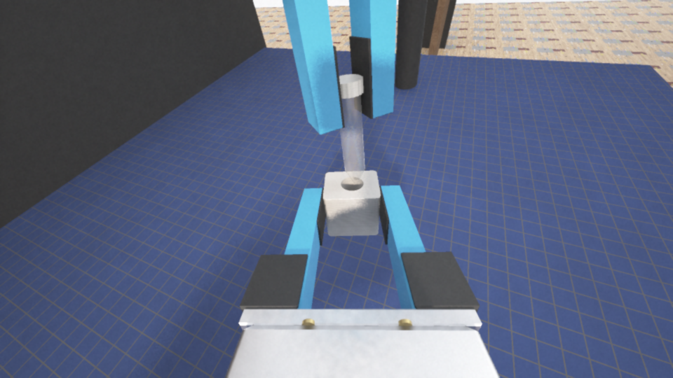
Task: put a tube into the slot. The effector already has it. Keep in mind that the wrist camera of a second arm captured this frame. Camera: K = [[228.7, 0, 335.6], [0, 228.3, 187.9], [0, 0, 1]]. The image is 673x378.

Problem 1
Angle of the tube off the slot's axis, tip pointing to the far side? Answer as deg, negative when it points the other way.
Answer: 1

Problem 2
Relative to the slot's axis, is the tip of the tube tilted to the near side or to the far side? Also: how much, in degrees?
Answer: 1 degree to the far side

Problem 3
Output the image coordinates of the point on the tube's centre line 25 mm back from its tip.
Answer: [353, 152]

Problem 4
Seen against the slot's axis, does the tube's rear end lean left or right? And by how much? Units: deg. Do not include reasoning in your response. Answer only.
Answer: 3 degrees left

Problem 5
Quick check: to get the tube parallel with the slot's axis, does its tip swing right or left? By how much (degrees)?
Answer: 3 degrees left

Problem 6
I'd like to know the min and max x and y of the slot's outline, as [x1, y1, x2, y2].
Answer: [340, 176, 363, 190]

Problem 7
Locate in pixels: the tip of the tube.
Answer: [356, 182]

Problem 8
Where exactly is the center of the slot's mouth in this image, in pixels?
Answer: [352, 183]

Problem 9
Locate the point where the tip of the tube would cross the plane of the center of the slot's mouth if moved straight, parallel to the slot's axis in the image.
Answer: [356, 184]

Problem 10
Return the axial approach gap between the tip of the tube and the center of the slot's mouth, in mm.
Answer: 1.5

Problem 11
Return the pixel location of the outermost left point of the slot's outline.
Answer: [340, 183]
